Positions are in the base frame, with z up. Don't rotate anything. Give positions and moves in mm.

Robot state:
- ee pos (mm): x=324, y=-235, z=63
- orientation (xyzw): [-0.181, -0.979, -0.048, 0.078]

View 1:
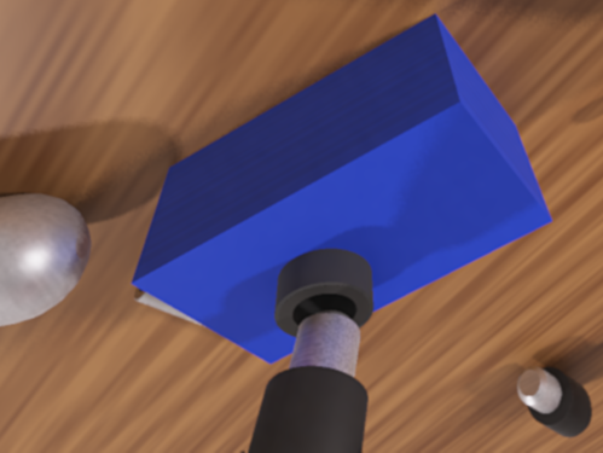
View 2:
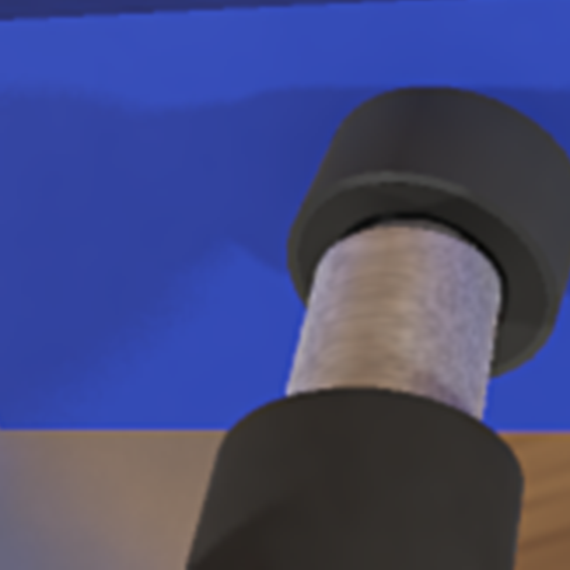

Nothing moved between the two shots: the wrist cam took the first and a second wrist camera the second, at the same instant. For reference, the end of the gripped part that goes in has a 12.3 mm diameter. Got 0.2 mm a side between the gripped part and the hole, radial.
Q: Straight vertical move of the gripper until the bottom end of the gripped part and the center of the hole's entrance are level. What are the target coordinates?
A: x=324, y=-235, z=62
